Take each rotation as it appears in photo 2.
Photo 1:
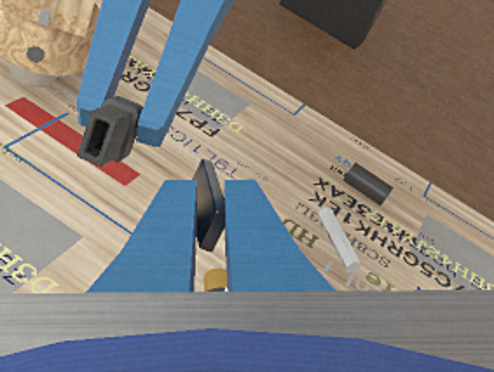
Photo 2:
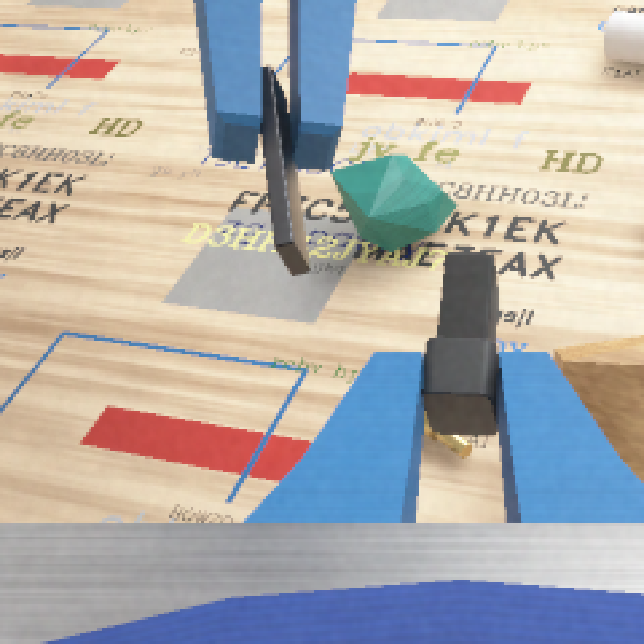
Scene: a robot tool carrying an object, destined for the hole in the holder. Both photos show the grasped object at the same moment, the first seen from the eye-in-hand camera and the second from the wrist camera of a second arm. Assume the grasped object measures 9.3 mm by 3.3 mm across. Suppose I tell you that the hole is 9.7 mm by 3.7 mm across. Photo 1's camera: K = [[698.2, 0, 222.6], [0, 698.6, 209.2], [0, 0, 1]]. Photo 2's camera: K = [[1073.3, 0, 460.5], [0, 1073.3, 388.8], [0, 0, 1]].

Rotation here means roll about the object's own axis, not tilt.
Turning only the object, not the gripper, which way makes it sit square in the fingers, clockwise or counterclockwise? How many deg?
clockwise, 26°
